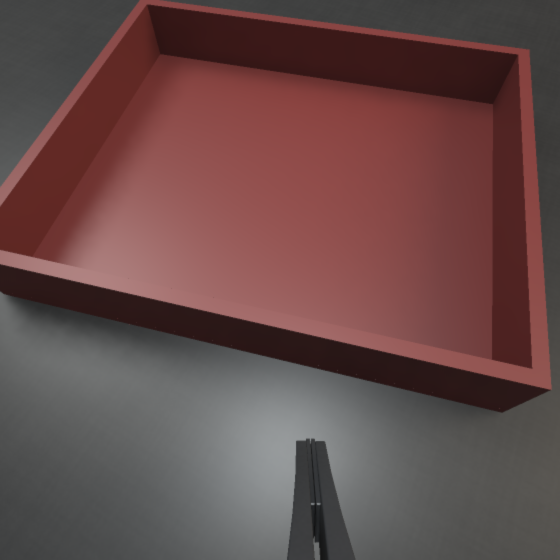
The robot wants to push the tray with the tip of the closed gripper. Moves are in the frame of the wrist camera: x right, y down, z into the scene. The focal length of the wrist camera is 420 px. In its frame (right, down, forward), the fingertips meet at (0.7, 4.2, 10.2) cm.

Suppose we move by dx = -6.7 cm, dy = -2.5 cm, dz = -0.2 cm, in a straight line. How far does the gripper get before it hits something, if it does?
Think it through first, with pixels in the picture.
Path of the gripper's tip: (309, 454) to (31, 354)
Height above the table: 1.0 cm to 2.4 cm
Nothing is in the way.
Answer: All the way
